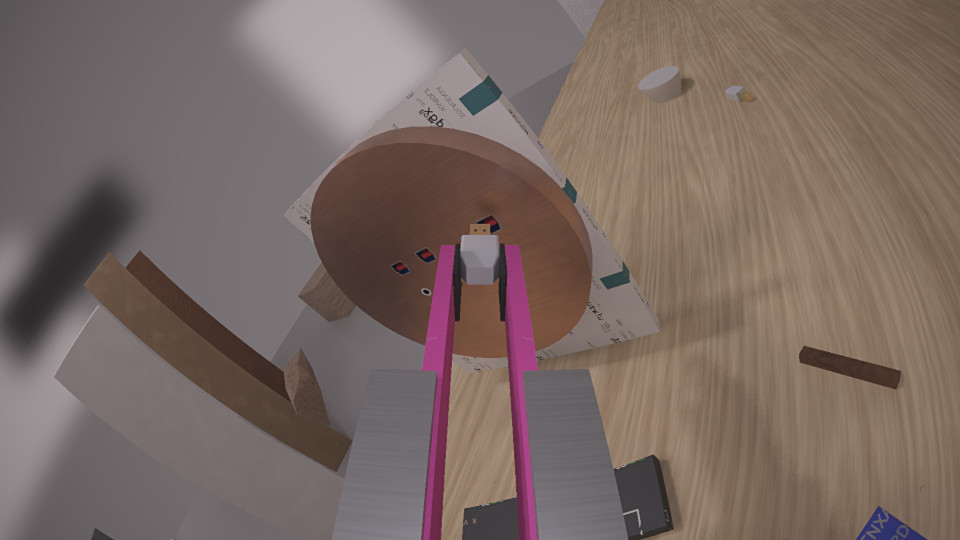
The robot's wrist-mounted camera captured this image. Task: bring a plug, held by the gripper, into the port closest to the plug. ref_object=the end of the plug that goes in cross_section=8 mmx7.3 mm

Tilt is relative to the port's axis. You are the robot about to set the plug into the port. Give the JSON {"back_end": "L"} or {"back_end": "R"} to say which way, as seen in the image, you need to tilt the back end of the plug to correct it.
{"back_end": "L"}

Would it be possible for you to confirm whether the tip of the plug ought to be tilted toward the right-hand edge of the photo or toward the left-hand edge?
It ought to be tilted toward the right-hand edge.

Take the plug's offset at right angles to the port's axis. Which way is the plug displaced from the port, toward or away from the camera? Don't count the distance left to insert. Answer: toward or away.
toward

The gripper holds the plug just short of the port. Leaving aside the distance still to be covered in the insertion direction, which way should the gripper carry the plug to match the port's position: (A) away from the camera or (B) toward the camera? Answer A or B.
A

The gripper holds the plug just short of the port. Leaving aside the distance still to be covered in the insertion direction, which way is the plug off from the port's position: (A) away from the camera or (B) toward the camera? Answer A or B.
B

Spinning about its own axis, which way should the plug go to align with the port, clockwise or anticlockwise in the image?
It should go anticlockwise.

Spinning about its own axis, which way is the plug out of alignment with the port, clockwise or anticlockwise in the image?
It's out clockwise.

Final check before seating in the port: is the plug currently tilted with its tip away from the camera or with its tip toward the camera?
It is tilted with its tip 17° away from the camera.

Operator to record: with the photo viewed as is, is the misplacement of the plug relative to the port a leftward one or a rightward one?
Leftward

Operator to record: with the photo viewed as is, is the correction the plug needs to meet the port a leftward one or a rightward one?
Rightward
